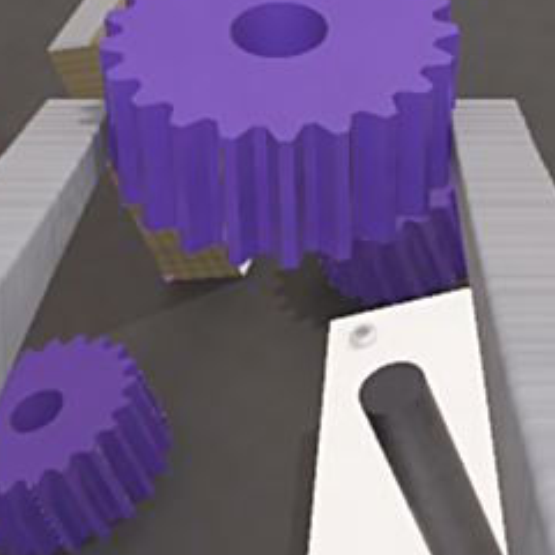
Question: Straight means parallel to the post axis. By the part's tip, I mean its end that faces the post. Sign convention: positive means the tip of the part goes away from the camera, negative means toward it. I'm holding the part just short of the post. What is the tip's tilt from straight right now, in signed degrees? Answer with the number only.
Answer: 9.6

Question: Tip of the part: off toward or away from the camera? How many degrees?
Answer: Away, 9.6°

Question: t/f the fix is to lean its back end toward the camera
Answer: false

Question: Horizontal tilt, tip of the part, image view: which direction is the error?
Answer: Left

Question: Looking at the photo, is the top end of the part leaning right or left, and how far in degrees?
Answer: Right, 17.3°

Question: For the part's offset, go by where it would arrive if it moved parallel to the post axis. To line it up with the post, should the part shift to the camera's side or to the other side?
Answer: the other side

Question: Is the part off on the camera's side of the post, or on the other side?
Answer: the camera's side

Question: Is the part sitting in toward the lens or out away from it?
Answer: in
